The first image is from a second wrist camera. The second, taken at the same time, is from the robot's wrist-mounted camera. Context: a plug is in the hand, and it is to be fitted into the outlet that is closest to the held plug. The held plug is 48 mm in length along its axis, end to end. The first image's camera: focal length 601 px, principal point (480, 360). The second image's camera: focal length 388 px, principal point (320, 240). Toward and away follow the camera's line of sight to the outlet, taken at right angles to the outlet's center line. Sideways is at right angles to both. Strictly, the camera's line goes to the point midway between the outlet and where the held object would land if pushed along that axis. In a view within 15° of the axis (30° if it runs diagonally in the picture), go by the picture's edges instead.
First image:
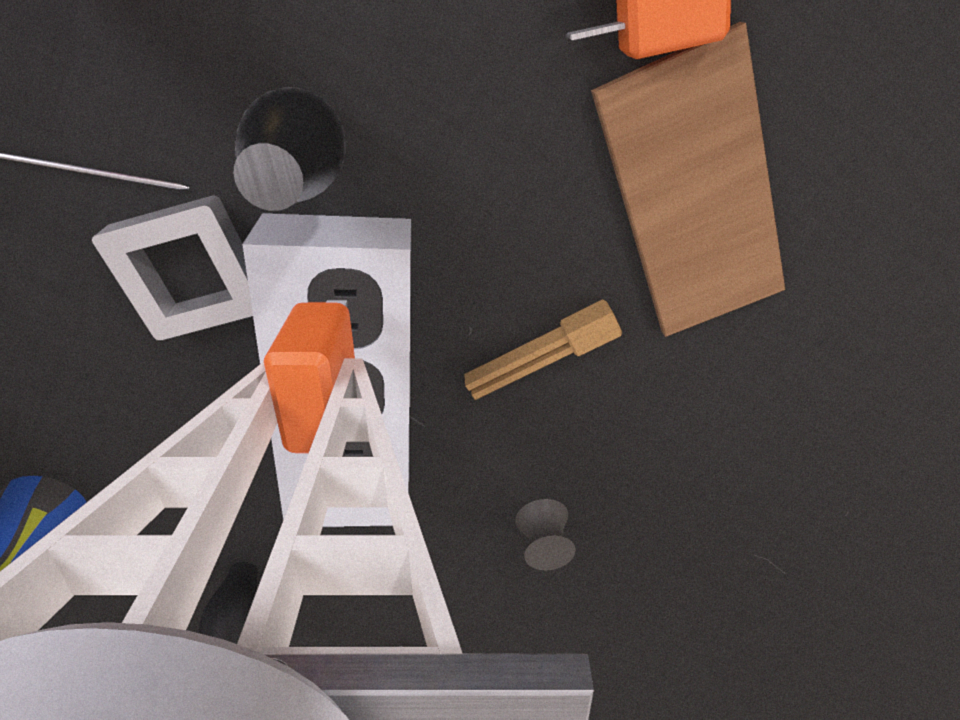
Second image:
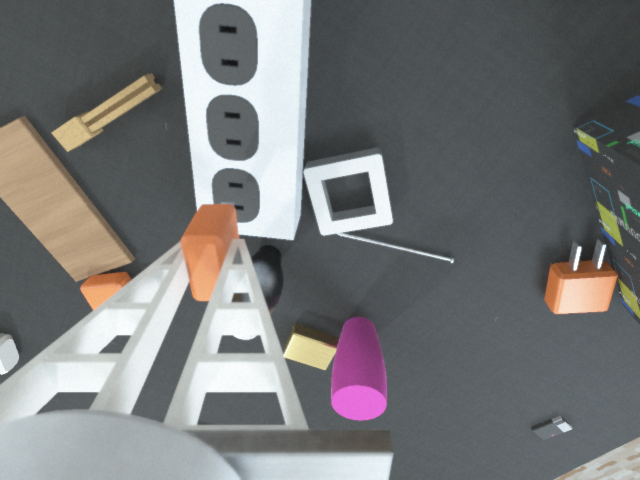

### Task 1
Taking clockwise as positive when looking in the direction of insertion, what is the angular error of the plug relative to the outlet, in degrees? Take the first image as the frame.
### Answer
-4°

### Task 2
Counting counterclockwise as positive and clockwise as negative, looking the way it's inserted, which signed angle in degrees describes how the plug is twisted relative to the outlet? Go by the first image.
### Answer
4°

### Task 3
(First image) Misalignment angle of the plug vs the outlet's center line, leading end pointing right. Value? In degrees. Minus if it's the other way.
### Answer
5

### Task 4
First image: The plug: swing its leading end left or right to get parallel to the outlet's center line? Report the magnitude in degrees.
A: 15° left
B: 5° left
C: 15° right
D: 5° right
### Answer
B

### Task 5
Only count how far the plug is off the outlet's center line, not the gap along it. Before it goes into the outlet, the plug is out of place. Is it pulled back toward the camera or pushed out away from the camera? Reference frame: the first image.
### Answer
Pulled back
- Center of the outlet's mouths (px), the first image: (345, 310)
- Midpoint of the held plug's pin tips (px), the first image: (340, 320)
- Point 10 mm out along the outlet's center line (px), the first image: (342, 324)
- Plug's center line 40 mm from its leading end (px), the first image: (309, 392)
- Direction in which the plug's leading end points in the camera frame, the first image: [0.00, -0.53, 0.85]
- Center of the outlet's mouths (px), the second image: (236, 196)
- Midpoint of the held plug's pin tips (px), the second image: (229, 214)
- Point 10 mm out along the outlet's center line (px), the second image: (230, 205)
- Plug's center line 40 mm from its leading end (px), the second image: (210, 262)
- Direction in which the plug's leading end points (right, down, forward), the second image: [0.00, -0.53, 0.85]
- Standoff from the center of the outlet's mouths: 13.4 mm
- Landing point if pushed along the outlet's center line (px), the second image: (237, 203)
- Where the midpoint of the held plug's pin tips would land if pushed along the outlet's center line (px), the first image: (344, 300)
